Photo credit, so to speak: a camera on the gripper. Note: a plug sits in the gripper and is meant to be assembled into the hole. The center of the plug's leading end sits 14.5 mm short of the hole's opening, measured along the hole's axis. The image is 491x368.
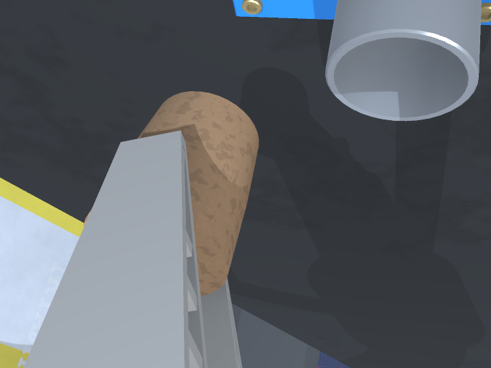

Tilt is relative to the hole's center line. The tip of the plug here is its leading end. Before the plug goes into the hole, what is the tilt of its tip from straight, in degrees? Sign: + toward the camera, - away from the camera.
-15°
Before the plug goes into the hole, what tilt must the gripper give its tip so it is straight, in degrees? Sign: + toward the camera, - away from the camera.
+15°
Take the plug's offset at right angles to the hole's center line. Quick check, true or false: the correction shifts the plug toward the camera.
True
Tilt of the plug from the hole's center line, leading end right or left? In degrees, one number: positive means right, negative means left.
4
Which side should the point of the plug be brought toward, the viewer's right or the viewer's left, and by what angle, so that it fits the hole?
The viewer's left, 4°
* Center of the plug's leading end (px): [206, 133]
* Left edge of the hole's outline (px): [334, 70]
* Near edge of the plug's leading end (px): [209, 93]
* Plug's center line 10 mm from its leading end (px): [190, 170]
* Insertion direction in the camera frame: [0.22, -0.87, 0.44]
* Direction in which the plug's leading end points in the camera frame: [0.28, -0.71, 0.65]
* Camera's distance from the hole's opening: 12.0 cm
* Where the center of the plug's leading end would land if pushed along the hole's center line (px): [223, 73]
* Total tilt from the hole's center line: 15 degrees
